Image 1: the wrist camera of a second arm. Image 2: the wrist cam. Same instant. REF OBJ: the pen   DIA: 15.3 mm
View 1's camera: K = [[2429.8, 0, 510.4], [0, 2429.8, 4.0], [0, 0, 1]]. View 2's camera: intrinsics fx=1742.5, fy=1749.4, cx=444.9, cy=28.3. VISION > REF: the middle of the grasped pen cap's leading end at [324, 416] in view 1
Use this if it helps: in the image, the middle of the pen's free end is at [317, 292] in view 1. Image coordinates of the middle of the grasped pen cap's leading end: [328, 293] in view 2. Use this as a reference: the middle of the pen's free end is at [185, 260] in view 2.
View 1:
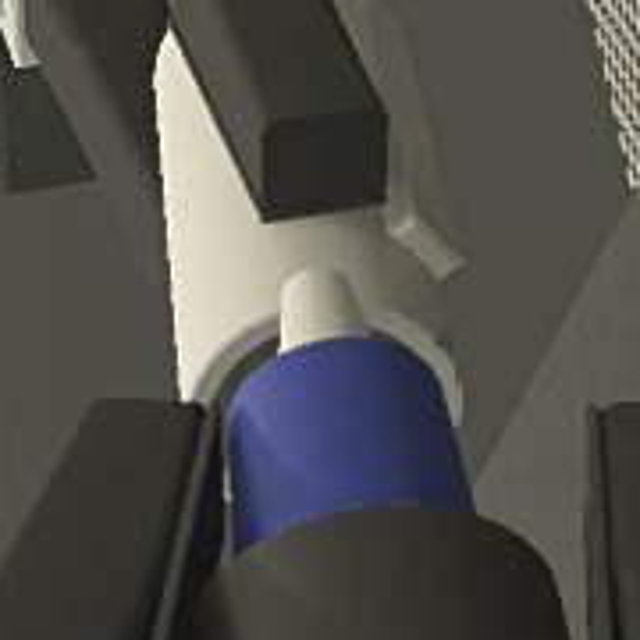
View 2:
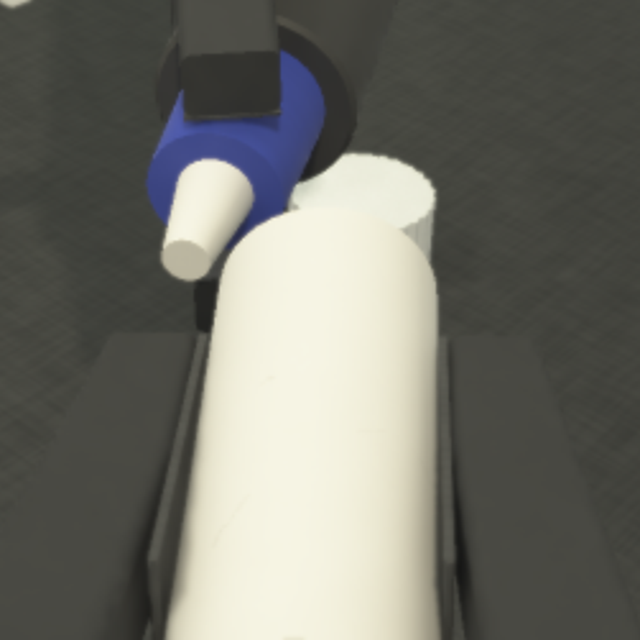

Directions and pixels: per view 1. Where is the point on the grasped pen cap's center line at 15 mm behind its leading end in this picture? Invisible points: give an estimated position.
[304, 292]
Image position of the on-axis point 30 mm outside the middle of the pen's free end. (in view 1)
[273, 17]
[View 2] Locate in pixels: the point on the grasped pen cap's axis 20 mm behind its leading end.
[317, 449]
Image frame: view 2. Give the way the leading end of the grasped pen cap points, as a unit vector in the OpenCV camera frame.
[-0.01, -0.50, 0.86]
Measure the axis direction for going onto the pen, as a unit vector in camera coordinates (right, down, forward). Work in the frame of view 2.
[0.14, -0.49, 0.86]
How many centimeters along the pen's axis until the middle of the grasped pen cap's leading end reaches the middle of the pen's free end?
0.16 cm
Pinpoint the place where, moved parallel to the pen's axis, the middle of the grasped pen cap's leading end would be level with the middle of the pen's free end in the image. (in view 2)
[331, 282]
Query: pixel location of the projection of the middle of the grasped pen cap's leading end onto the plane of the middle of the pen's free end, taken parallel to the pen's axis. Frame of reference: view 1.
[327, 433]
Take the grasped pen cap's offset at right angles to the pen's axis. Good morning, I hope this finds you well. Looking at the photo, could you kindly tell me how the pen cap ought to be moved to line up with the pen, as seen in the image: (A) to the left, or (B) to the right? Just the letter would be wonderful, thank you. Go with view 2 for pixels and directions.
A
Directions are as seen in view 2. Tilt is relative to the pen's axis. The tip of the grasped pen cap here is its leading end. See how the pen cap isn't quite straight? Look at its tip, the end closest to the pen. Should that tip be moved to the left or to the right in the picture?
Right
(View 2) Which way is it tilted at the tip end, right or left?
left
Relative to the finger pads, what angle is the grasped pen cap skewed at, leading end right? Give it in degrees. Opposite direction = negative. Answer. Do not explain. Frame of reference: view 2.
0.0
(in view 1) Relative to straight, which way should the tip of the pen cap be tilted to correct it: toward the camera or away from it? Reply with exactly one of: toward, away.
away
